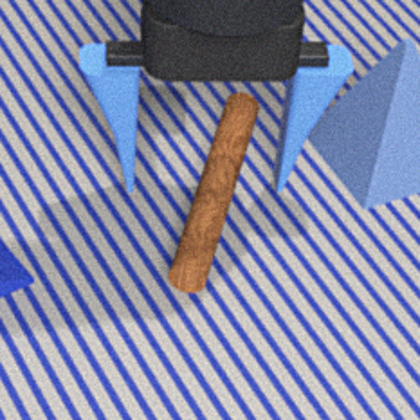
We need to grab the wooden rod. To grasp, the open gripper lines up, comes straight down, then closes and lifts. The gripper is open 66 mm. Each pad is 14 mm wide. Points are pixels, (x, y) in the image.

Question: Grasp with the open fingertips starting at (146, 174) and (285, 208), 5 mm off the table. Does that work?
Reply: Yes
